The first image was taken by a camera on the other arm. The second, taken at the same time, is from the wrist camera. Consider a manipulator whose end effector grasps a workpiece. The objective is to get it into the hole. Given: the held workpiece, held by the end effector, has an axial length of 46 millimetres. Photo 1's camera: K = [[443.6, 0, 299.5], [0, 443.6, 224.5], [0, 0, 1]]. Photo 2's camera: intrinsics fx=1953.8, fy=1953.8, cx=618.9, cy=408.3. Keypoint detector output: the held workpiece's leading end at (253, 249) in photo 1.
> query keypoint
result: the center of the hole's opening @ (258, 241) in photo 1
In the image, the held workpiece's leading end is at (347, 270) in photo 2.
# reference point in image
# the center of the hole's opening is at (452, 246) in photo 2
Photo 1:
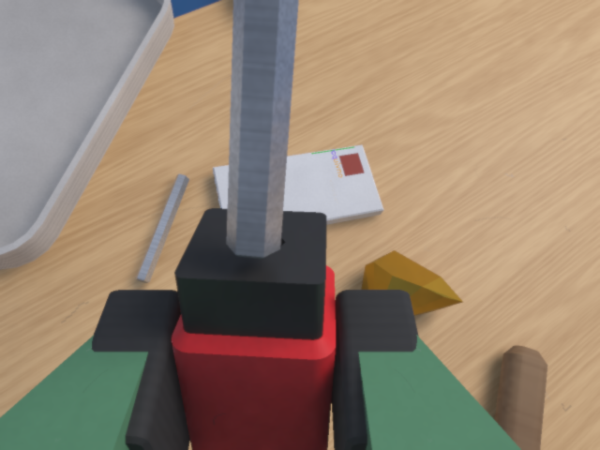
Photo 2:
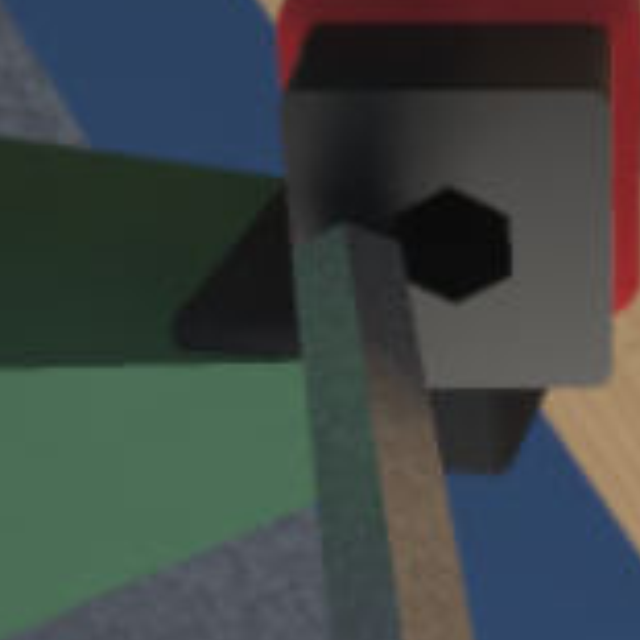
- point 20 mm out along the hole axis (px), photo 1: (250, 62)
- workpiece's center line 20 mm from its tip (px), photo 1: (263, 45)
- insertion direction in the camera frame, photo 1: [-0.01, 0.86, 0.51]
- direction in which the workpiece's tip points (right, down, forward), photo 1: [-0.08, 0.94, 0.34]
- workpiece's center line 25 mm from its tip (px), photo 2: (399, 637)
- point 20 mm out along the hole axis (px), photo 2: (413, 494)
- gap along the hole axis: 2.0 mm
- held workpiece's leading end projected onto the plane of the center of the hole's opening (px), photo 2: (352, 249)
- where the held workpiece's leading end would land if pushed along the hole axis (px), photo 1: (253, 264)

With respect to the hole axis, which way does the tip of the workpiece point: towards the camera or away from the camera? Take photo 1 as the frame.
towards

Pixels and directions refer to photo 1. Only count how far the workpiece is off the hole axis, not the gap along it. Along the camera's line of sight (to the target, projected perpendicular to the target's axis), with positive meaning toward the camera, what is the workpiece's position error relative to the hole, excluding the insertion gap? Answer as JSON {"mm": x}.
{"mm": 4.7}

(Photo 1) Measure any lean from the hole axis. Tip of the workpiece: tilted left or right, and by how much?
Left by 5.2°

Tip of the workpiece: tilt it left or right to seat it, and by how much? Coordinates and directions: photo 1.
Right by 5.2°

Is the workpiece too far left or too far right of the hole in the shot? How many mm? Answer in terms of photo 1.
Left, 0.6 mm

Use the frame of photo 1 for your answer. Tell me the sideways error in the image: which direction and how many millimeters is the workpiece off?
Left, 0.6 mm

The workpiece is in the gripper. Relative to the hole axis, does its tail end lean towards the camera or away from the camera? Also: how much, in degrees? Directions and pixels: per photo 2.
away, 0.8°

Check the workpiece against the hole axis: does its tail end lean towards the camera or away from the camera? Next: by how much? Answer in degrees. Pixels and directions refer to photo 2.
away, 0.8°
